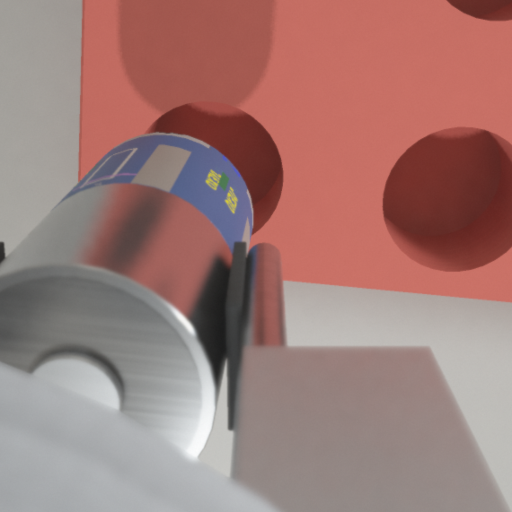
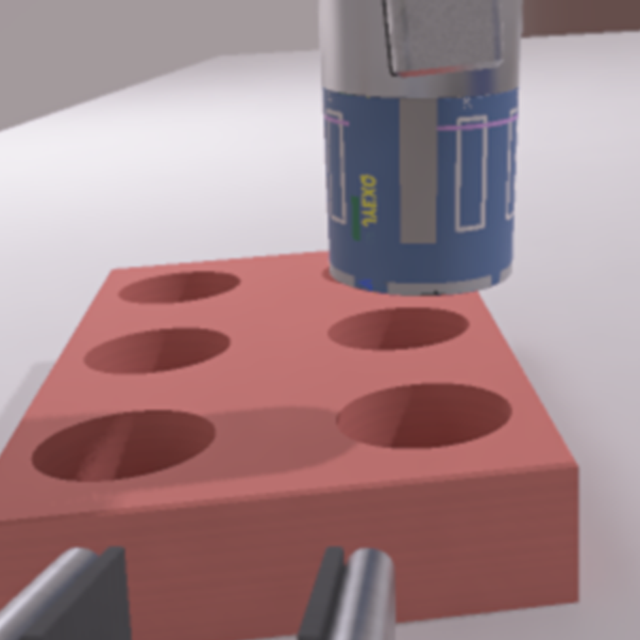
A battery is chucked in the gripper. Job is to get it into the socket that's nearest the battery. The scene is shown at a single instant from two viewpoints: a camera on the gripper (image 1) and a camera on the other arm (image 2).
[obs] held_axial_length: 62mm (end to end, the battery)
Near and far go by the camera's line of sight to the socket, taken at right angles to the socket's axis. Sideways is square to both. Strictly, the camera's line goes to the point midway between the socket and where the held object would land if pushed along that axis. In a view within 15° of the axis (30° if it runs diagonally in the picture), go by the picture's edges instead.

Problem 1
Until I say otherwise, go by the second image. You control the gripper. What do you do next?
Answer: Tilt the battery's rear end 4° left, pivoting on its tip. Move the battery 1.2 mm left and 4.8 mm away from the camera. Then guide it straight in.
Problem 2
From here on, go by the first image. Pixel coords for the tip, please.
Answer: (168, 215)
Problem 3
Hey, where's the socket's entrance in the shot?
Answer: (207, 176)
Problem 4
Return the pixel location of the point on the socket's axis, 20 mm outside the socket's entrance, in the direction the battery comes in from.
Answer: (198, 200)
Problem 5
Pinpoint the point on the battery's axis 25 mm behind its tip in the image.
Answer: (140, 268)
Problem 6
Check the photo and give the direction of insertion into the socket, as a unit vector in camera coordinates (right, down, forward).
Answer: [0.02, -0.29, 0.96]
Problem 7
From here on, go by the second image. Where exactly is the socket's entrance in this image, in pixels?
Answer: (424, 413)
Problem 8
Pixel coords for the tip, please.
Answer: (421, 270)
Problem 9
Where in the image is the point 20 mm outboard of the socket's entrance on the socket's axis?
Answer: (417, 314)
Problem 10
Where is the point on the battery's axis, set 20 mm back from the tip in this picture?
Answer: (420, 155)
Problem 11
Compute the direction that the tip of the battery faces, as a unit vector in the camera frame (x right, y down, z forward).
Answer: [0.00, 0.88, 0.47]
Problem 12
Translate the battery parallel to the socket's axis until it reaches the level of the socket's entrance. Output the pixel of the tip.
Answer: (430, 422)
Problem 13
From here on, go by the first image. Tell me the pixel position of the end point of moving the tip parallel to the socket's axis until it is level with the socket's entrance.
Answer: (186, 178)
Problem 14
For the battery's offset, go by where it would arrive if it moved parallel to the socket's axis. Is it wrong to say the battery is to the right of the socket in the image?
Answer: Yes
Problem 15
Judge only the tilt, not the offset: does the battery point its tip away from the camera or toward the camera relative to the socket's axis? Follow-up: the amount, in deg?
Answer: Toward, 4°
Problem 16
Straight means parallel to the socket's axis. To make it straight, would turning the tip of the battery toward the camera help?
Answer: No
